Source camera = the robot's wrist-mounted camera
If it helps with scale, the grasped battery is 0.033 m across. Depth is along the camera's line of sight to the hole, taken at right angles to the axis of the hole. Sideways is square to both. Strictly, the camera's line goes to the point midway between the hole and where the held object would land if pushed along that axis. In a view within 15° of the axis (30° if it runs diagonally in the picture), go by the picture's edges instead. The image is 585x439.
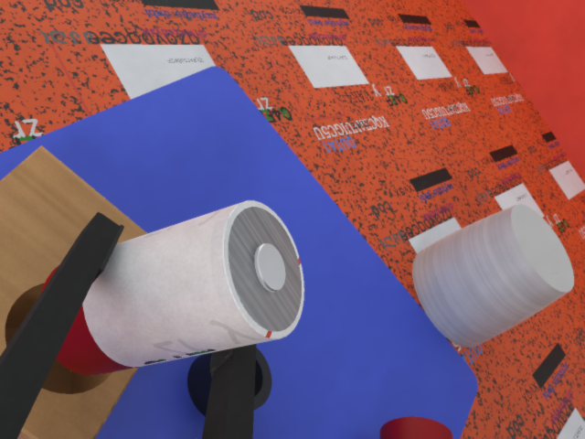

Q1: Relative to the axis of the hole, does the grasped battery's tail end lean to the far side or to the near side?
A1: far side
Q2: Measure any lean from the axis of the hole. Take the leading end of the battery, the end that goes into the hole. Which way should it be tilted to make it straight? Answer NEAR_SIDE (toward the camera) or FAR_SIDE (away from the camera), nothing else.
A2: FAR_SIDE
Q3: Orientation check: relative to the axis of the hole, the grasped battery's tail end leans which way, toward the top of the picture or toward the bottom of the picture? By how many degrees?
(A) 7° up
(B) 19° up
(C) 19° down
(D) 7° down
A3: C
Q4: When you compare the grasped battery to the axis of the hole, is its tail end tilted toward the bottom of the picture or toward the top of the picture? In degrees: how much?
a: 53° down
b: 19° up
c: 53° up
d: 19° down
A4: d
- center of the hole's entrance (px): (66, 335)
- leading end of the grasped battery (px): (88, 315)
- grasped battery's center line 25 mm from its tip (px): (154, 298)
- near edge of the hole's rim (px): (23, 374)
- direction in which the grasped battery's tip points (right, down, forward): [-0.84, 0.25, 0.48]
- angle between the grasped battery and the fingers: 72°
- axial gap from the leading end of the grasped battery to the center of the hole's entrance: 14.7 mm
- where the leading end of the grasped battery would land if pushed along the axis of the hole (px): (66, 335)
